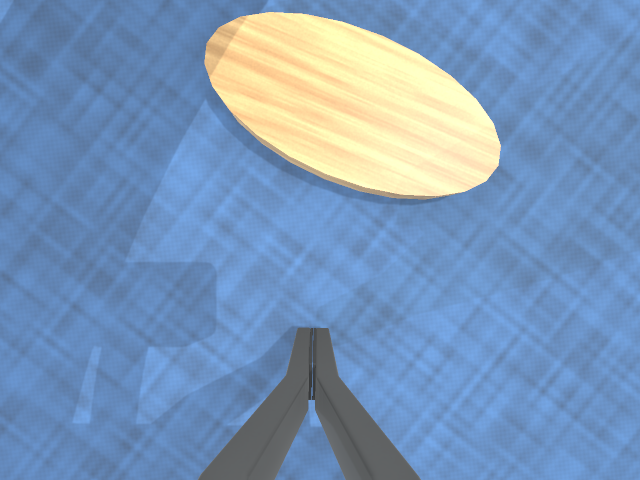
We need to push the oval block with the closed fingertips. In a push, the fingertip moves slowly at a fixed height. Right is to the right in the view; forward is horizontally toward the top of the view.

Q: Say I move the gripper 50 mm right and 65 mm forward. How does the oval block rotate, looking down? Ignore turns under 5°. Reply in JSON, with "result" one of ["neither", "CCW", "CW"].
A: {"result": "CCW"}

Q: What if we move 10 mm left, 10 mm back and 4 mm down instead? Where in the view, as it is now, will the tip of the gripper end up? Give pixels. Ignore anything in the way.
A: (284, 368)
